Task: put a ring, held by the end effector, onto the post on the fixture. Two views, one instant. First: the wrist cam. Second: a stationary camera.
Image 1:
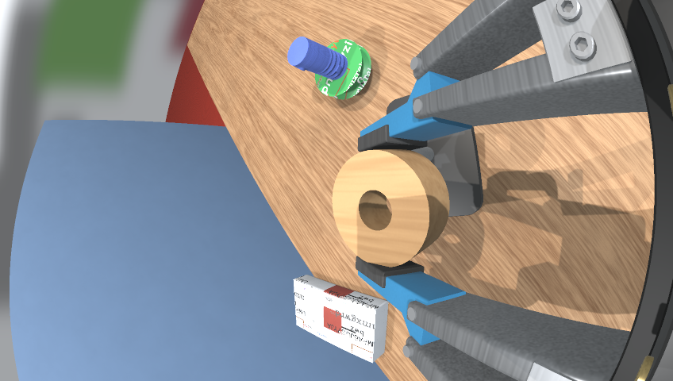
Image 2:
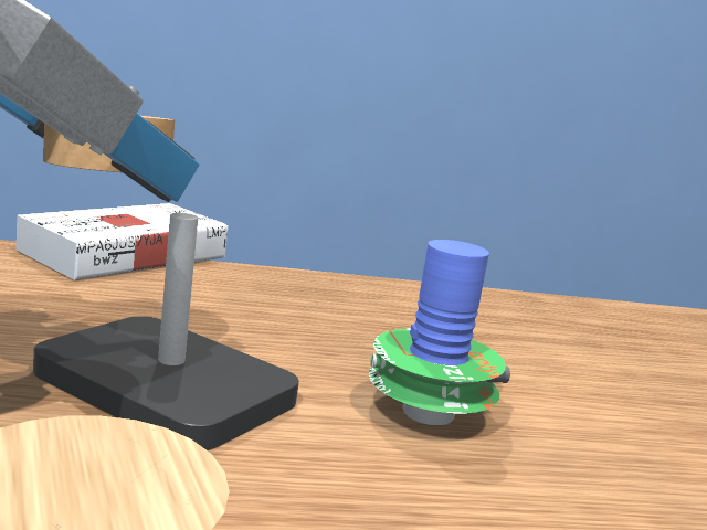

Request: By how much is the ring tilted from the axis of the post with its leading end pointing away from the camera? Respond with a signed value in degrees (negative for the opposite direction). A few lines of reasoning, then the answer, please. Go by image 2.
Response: If it were straight, the ring would be seen about 79° from end-on
It's seen about 86° from end-on
Its rear end leans 86 - 79 = 7° farther from the camera, so its leading end points closer to the camera
So: -7
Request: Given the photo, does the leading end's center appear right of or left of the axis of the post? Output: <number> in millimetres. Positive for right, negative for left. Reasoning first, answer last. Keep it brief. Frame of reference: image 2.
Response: Leading end at [108, 166], post at [184, 216]
Gap along the axis ≈ 15.0 mm
Pushed straight on, it lands at [106, 202]
Its miss has a component of 78.7 px left
Scale that way ≈ 2.53 px/mm
Offset = 78.7 / 2.53 = 31.1 mm
So: -31.1
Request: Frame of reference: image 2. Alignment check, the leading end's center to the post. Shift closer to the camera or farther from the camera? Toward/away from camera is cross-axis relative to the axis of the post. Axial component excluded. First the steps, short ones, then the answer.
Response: Image 2: leading end at [108, 166], post at [184, 216]
Image 1: leading end at [401, 201], post at [385, 146]
Let g be the gap along the axis, d the offset away from image 2's camera, and s the offset to the right in image 2
s ≈ -31.1 mm
In image 2 it looks 17.1 mm out along the axis: 0.97 g + 0.23 d + 0.01 s = 17.1
In image 1 it looks 24.3 mm across the axis (down is positive): 0.91 d - 0.42 s = 24.3
Solving: g = 15.0 mm, d = 12.3 mm
So: closer
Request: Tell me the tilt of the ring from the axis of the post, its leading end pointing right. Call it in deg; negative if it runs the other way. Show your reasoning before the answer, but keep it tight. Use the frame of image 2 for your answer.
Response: Leading end at [108, 166]
10 mm back along its center line: [109, 141]
If it were straight, that would be at [109, 142]
The difference has a component of 0.2 px left
At about 2.59 px/mm, that's 0.2 / 2.59 = 0.1 mm
Its rear end leans asin(0.1 / 10) = 1° that way, so its leading end points right
So: 1
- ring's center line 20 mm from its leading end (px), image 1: [376, 209]
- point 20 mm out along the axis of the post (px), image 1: [365, 143]
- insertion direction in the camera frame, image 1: [0.66, -0.05, 0.75]
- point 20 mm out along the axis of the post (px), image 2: [188, 167]
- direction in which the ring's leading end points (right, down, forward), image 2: [-0.11, 0.98, 0.17]
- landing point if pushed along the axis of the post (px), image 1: [414, 199]
